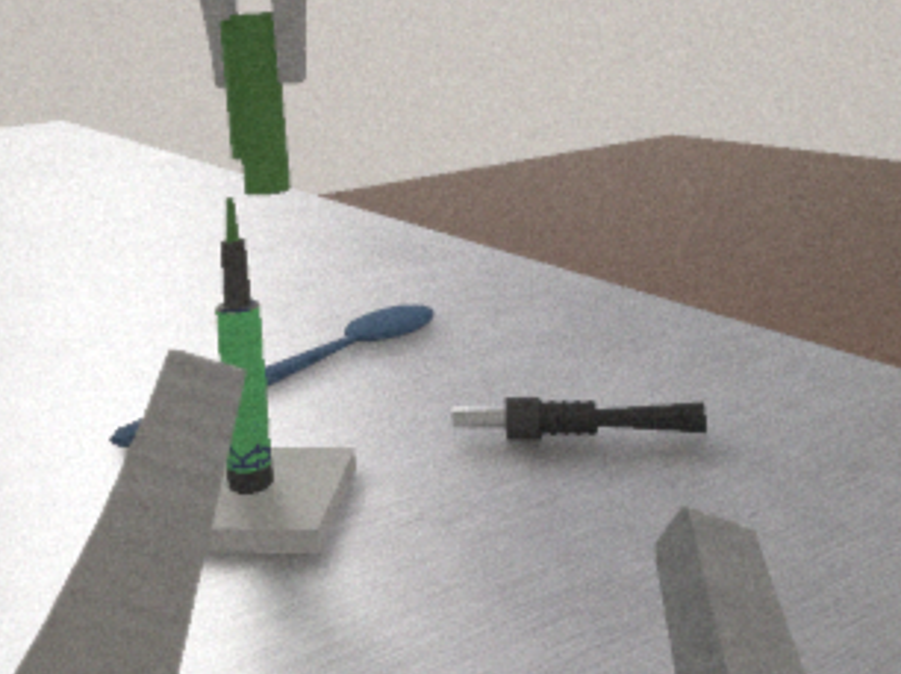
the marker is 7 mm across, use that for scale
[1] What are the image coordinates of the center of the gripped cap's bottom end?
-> [268, 191]
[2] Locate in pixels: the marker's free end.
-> [229, 198]
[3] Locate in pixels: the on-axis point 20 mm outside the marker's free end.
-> [223, 118]
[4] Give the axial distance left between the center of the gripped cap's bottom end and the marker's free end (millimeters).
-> 2.5 mm
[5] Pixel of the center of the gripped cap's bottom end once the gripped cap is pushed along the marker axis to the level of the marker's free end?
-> [268, 202]
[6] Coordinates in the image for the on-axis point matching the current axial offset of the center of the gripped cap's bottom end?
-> [228, 188]
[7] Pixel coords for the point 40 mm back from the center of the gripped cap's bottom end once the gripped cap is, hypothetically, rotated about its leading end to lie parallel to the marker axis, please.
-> [256, 26]
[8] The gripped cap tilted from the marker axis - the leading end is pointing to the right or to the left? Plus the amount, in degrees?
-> Right, 1°
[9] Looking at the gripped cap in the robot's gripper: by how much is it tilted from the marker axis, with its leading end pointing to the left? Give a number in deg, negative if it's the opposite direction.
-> -1
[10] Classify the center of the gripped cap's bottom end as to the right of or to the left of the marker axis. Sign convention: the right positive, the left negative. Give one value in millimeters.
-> 9.4
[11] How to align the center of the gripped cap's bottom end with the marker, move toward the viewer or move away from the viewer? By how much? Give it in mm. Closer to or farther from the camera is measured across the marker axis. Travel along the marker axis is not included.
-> Unclear from this view: probably between 5.0 mm away and 23.0 mm away. I'd look again from closer, or from another side.
